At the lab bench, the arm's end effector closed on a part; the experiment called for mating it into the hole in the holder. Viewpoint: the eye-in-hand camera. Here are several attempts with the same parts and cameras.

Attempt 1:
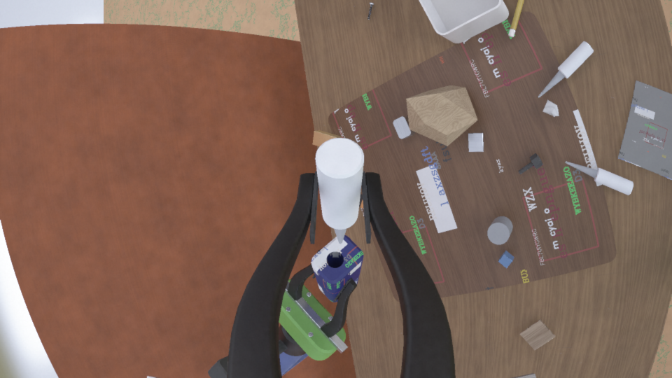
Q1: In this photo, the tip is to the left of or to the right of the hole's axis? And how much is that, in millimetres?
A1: Right, 4.0 mm
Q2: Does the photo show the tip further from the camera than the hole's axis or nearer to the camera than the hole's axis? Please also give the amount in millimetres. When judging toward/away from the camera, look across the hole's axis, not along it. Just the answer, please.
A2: Further, 4.6 mm
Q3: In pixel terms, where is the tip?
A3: (340, 242)

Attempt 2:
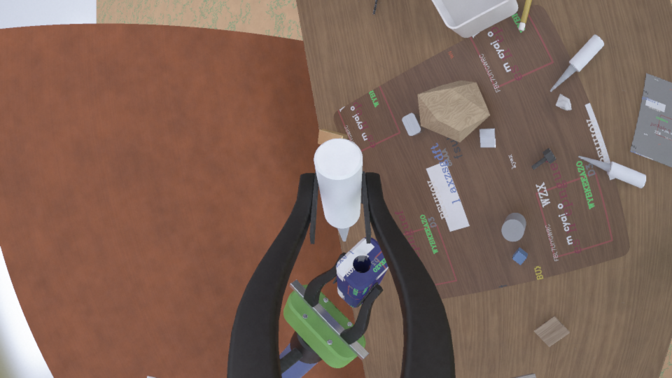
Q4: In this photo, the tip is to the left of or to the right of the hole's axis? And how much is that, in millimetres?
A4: Left, 13.2 mm
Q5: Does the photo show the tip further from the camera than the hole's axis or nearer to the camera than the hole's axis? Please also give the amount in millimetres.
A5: Further, 11.8 mm
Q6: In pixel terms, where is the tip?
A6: (344, 239)

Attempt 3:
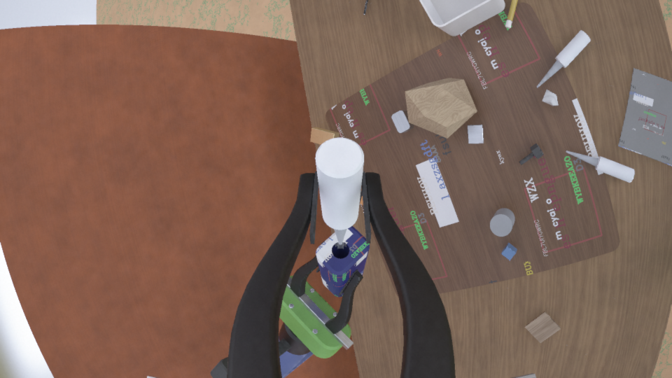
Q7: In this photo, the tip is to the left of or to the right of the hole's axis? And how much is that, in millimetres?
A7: 0.0 mm
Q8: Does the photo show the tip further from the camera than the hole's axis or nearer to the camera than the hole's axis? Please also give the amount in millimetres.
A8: 0.0 mm
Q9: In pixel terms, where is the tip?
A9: (340, 243)

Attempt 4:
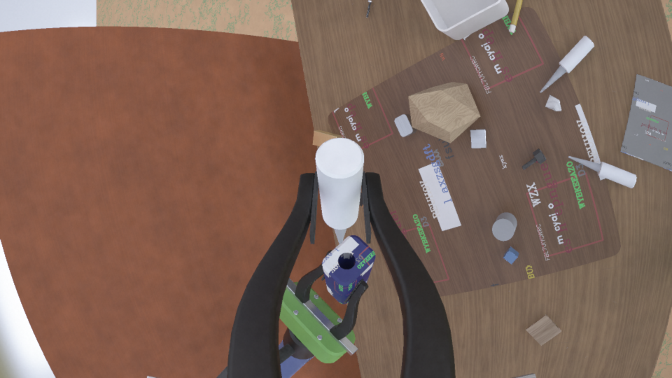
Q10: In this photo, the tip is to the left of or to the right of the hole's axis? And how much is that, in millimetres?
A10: Left, 4.4 mm
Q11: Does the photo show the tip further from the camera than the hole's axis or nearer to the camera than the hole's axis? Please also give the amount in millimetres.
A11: Further, 7.0 mm
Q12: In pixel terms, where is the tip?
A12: (340, 242)

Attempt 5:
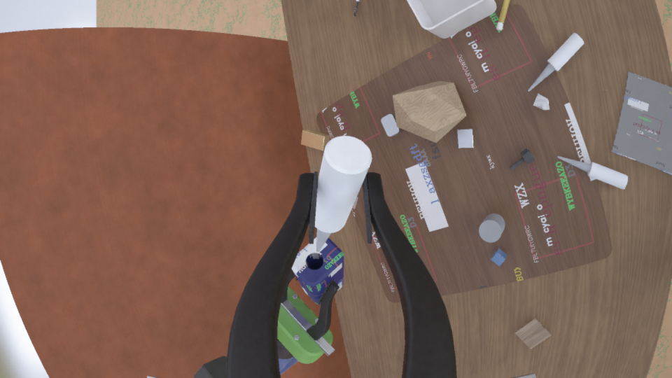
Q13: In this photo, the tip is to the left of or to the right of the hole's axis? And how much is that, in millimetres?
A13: Right, 3.9 mm
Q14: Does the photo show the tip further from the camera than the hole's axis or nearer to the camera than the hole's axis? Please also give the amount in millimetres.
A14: Further, 1.0 mm
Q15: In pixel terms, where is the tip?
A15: (317, 250)

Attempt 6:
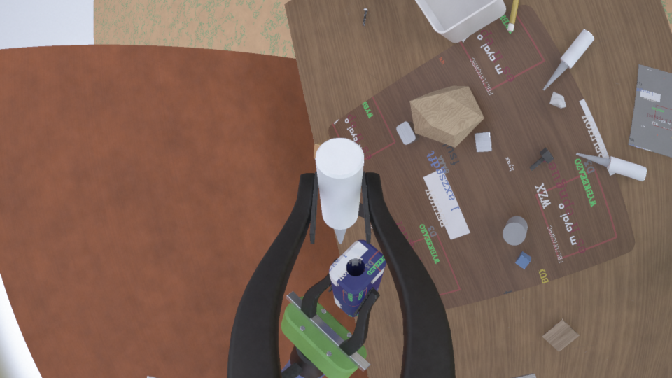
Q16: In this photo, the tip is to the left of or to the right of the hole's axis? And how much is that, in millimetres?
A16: Left, 9.3 mm
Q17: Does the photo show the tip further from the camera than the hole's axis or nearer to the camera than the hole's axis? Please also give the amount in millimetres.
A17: Further, 15.7 mm
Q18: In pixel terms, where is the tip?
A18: (340, 242)
